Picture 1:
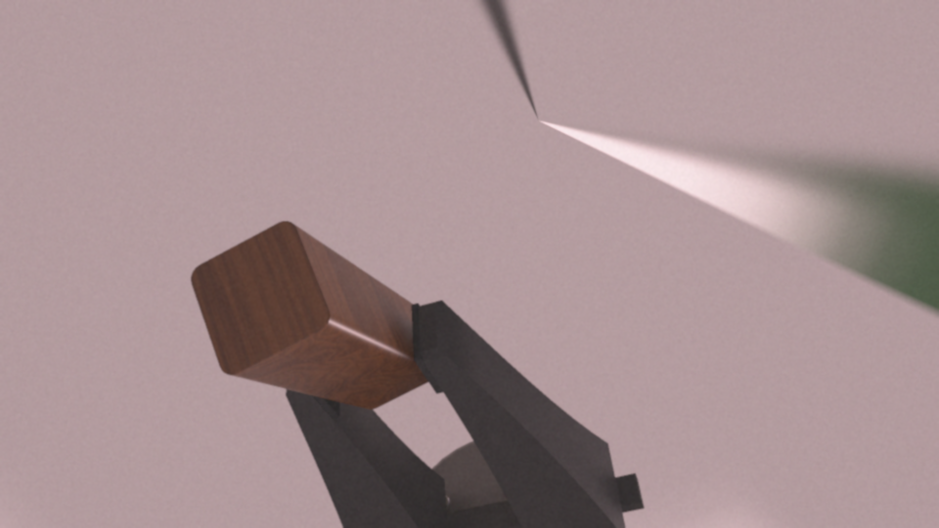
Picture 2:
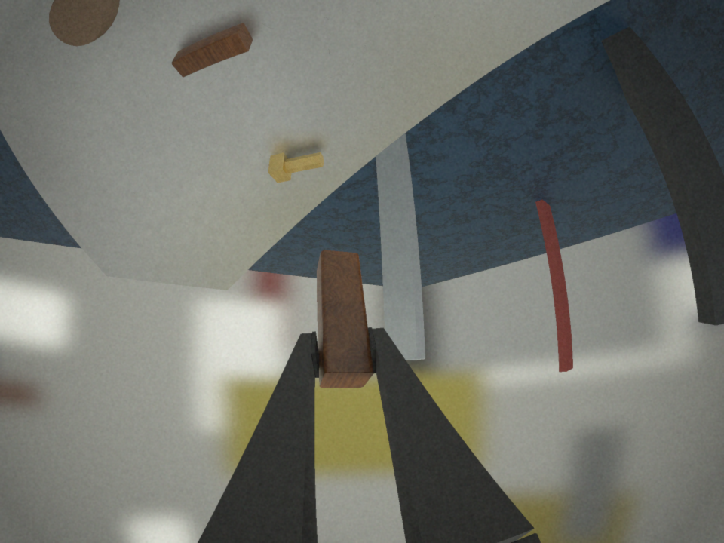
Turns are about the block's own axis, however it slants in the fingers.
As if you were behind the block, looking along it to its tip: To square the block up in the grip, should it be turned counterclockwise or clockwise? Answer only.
Counterclockwise
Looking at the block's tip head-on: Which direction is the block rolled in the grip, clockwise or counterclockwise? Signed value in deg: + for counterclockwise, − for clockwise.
13
